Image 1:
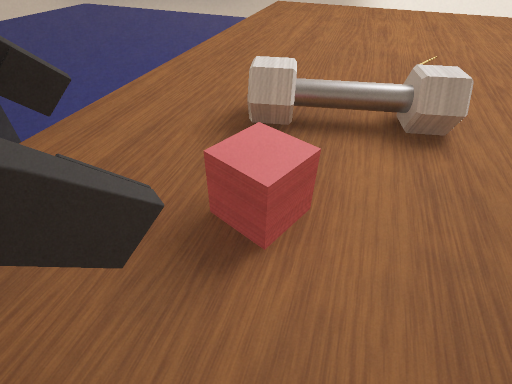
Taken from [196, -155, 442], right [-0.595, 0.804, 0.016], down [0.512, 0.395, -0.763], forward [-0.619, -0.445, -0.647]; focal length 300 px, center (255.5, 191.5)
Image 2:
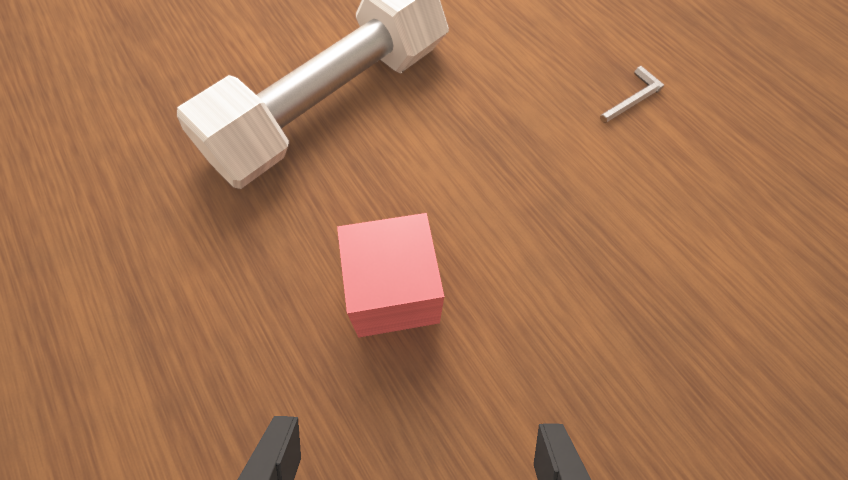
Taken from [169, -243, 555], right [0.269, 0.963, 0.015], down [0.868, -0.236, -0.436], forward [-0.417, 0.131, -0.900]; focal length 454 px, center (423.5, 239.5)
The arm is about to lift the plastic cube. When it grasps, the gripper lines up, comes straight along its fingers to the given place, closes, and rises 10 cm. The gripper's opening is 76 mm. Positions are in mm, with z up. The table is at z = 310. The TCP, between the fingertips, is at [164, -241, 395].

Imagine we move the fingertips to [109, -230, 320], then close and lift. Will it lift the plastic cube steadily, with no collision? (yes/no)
no

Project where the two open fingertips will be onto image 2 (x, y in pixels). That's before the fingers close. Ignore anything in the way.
[338, 328] and [483, 332]

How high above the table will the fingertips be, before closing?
10 mm
